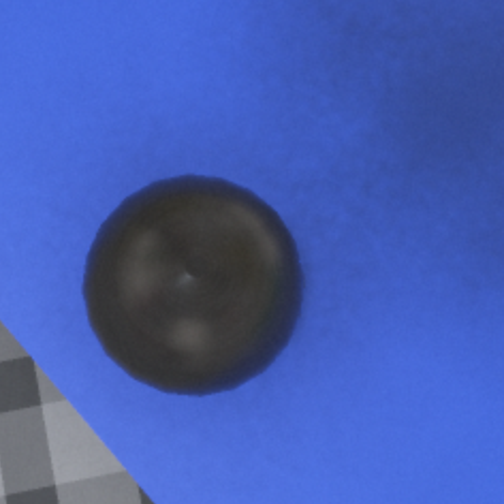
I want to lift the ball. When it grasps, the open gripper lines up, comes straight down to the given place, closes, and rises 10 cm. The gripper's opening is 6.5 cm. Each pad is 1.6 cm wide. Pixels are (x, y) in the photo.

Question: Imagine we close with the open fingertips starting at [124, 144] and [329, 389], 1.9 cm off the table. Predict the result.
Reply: It's held firmly, and lifts cleanly.
